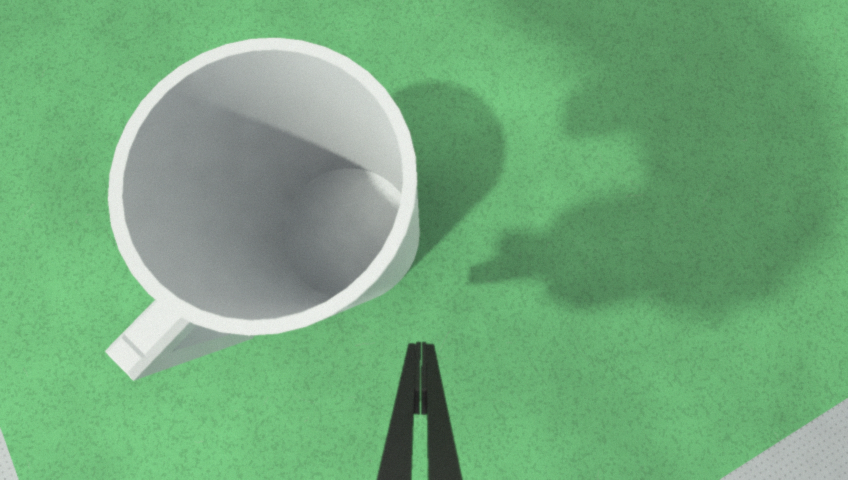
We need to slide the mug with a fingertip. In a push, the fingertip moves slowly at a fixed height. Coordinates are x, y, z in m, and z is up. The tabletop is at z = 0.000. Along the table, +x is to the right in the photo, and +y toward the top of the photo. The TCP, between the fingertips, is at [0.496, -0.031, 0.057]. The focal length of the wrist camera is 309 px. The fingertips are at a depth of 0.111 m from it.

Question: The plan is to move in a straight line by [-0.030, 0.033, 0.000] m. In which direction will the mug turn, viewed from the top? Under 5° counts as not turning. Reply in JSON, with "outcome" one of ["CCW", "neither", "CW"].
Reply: {"outcome": "neither"}
